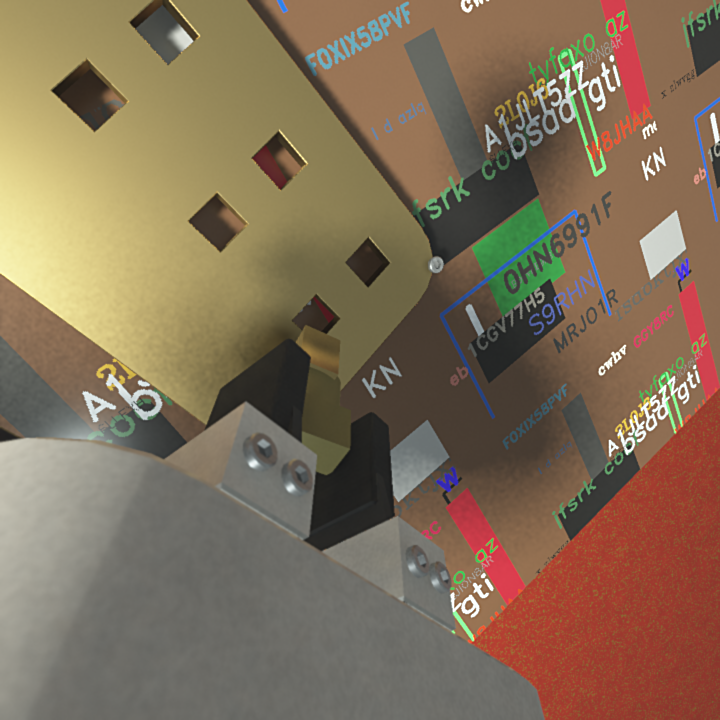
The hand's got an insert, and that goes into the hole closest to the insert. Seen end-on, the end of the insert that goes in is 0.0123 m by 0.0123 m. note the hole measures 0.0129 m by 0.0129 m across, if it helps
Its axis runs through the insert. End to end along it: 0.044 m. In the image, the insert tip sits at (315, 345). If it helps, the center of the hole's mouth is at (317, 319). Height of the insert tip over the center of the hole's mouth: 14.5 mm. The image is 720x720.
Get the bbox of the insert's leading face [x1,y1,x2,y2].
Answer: [291, 325, 339, 364]
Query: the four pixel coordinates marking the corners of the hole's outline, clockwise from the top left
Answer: (316, 293), (340, 318), (317, 344), (292, 320)
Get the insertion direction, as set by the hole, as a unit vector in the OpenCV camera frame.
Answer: [-0.40, -0.18, 0.90]
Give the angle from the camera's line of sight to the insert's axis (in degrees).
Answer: 36
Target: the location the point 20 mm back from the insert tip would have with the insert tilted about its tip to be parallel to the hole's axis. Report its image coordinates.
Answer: (336, 356)
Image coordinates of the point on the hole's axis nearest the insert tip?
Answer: (330, 324)
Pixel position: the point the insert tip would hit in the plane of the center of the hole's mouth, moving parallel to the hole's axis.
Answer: (302, 339)
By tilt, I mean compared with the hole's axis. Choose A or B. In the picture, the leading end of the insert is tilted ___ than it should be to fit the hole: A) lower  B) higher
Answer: B
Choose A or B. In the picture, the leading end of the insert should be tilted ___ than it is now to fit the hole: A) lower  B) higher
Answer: A
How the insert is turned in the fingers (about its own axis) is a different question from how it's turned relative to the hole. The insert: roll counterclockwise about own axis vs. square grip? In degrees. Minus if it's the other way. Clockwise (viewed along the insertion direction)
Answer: 22
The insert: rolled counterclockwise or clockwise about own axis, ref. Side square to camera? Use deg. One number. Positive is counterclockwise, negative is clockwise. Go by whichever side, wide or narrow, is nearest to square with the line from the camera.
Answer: -19
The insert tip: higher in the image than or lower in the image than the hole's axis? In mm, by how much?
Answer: 8.5 mm lower
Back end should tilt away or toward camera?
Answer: away
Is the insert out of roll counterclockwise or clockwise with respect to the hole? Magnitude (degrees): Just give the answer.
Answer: 22 degrees counterclockwise
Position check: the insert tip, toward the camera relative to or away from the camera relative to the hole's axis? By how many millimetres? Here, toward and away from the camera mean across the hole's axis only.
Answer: 2.3 mm toward
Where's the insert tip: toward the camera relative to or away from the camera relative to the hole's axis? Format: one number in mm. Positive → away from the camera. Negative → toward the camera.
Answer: -2.3
